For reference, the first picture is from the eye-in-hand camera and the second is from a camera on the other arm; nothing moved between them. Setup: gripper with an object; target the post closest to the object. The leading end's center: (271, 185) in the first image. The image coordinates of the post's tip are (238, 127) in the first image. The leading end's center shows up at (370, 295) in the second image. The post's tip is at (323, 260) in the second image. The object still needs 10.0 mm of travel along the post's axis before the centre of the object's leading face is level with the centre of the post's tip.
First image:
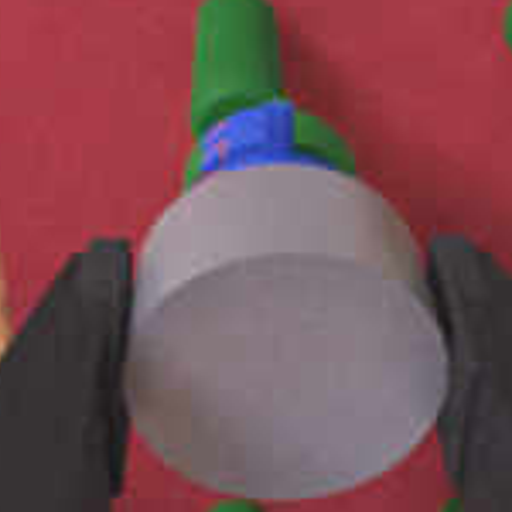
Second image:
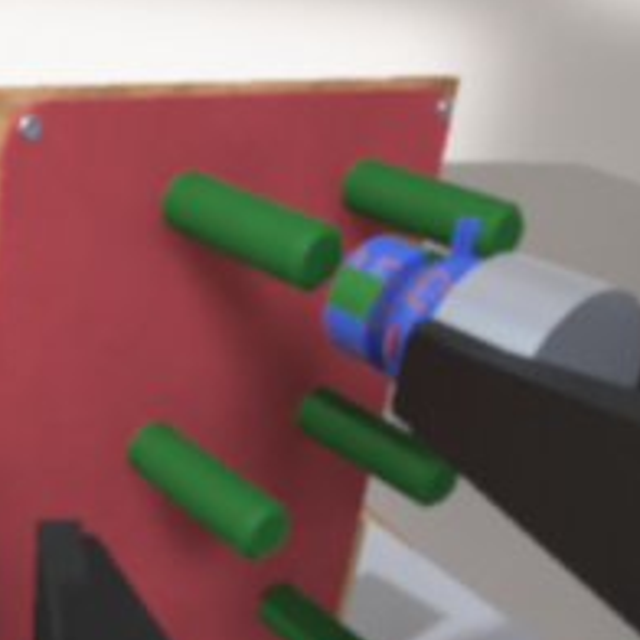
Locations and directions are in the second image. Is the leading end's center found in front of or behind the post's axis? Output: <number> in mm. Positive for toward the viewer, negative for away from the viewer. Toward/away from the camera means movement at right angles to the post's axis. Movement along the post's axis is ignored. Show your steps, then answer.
The second image: leading end at (370, 295), post at (323, 260)
The first image: leading end at (271, 185), post at (238, 127)
Let g be the gap along the axis, d the offset away from the second image's camera, and s the offset downward in the second image
s ≈ 2.6 mm
In the second image it looks 11.6 mm out along the axis: 0.77 g + 0.64 d = 11.6
In the first image it looks 4.6 mm across the axis (right is positive): 0.92 d - 0.4 s = 4.6
Solving: g = 10.0 mm, d = 6.1 mm
=> -6.1
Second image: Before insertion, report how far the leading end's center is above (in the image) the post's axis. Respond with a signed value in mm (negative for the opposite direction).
-2.6
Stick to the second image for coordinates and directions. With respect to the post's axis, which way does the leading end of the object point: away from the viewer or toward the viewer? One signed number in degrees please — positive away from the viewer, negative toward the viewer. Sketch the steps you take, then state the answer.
Leading end at (370, 295)
10 mm back along its center line: (409, 312)
If it were straight, that would be at (409, 312)
The difference has a component of 0.0 px away from the viewer
At about 3.04 px/mm, that's 0.0 / 3.04 = 0.0 mm
Its tail end leans asin(0.0 / 10) = 0° that way
=> 0
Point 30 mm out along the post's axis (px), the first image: (241, 228)
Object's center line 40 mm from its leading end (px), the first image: (283, 351)
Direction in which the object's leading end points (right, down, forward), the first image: [-0.04, -0.36, 0.93]
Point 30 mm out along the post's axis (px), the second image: (440, 311)
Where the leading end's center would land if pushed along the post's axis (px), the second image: (334, 279)
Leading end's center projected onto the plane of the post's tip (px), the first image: (268, 154)
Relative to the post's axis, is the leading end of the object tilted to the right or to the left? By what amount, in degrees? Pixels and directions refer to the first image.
0°
